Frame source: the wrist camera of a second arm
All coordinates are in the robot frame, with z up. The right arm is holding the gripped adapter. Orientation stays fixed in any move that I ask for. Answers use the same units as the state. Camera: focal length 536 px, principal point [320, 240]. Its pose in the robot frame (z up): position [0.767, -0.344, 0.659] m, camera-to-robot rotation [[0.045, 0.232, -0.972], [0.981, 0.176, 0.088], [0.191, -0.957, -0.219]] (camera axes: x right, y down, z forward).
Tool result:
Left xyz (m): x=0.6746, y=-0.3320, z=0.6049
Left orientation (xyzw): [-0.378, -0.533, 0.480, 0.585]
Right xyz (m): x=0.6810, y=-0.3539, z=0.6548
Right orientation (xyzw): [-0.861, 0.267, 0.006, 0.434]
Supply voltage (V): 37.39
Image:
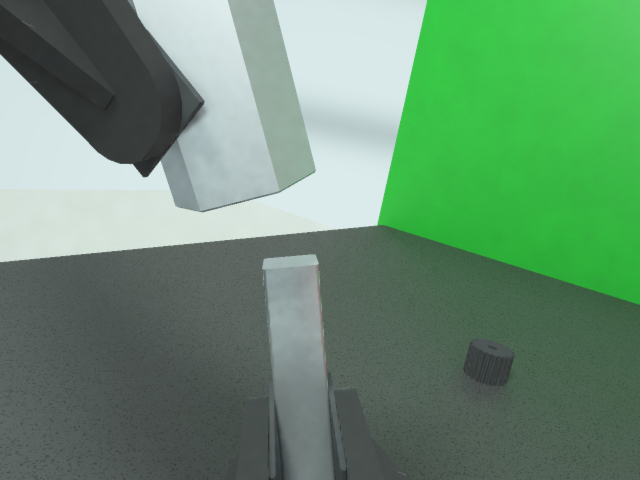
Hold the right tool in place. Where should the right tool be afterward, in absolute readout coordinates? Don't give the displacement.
x=0.6810, y=-0.3539, z=0.6548
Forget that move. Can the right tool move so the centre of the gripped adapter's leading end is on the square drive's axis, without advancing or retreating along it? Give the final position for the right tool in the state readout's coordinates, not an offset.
x=0.6756, y=-0.3481, z=0.6560
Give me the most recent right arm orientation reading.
[-0.861, 0.267, 0.006, 0.434]
